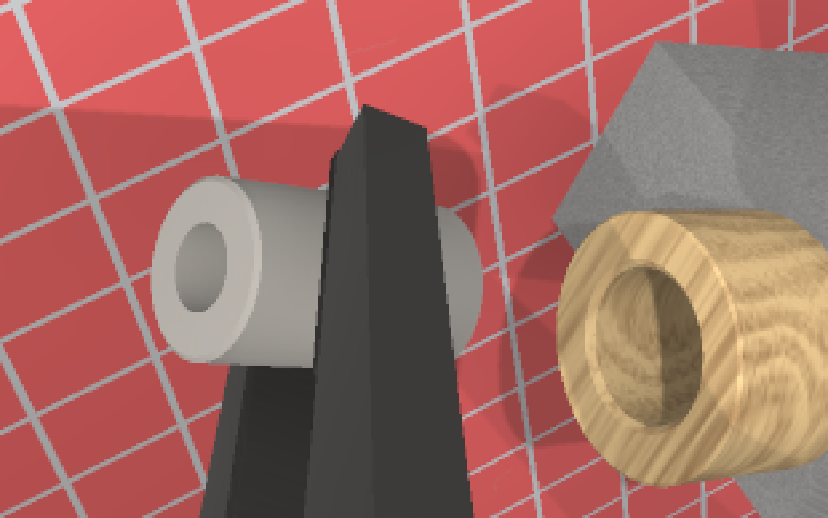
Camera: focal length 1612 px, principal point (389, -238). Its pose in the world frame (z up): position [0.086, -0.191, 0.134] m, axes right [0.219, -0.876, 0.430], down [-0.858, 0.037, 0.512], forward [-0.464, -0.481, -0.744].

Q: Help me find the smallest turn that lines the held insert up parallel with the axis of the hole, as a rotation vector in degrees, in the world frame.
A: [-1, 0, 9]
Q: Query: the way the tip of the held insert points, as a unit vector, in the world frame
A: [-0.36, -0.93, -0.02]
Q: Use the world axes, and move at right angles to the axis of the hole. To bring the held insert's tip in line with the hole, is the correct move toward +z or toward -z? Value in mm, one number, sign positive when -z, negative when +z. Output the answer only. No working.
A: -4.5
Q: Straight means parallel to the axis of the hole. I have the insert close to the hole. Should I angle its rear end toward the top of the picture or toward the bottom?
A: Bottom
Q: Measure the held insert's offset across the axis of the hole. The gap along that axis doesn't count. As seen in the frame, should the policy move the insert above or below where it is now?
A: Below
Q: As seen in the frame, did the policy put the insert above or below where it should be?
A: Above
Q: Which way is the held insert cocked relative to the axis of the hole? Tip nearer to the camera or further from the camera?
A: Further
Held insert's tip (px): (425, 287)
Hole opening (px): (641, 345)
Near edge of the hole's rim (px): (696, 343)
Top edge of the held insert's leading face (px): (425, 205)
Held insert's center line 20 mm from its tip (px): (284, 274)
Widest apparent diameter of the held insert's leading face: 168 px
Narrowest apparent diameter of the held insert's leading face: 111 px
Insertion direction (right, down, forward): [0.81, 0.15, 0.57]
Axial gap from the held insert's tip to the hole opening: 33.7 mm
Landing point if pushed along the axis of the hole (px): (645, 278)
